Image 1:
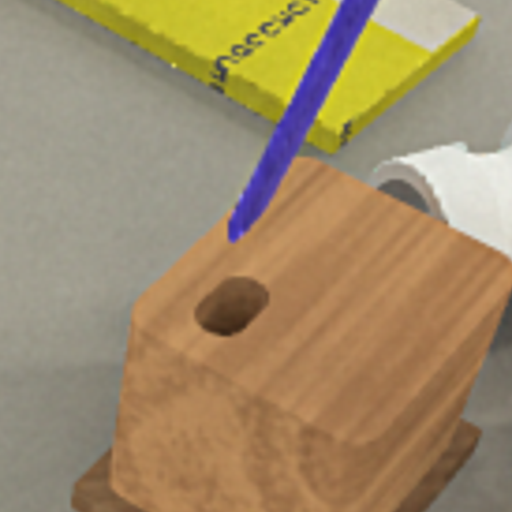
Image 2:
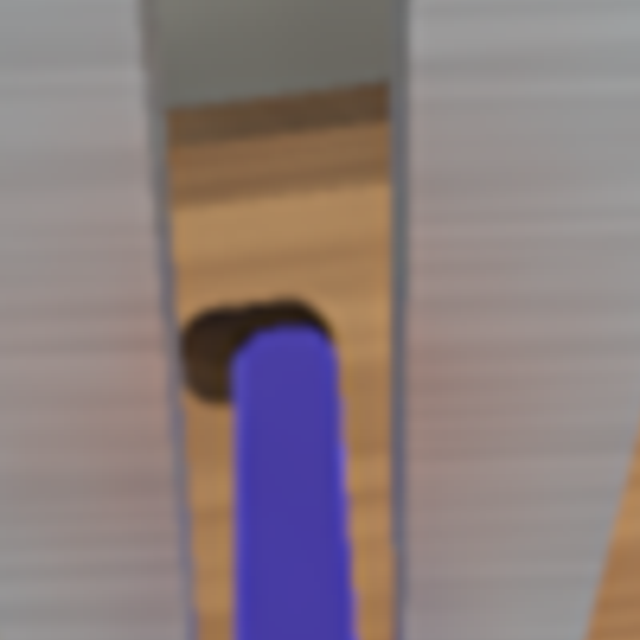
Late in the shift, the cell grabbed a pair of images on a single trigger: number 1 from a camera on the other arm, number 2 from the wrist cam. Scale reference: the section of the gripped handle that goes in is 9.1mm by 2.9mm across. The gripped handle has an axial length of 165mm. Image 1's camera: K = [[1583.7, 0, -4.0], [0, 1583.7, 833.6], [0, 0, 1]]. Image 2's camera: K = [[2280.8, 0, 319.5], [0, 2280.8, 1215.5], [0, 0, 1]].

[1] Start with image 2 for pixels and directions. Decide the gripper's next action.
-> Swing the gripped handle's rear end 14 deg up in the image, pivoting on its leading end. Move the gripped handle 3.1 mm left and 3.5 mm down in the image. Then push it straight in.
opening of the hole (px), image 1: [232, 305]
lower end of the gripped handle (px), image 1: [238, 232]
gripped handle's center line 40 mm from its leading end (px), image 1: [343, 33]
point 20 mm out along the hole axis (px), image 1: [253, 205]
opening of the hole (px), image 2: [254, 353]
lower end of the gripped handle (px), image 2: [285, 339]
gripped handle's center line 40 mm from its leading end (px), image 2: [293, 579]
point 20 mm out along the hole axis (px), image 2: [249, 404]
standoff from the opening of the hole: 11.1 mm
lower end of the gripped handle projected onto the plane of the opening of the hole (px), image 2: [287, 313]
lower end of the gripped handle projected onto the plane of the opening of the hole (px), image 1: [227, 286]

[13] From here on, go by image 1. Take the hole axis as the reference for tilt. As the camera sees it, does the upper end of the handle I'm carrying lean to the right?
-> Yes

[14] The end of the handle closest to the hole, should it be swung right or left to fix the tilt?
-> It should be swung right.
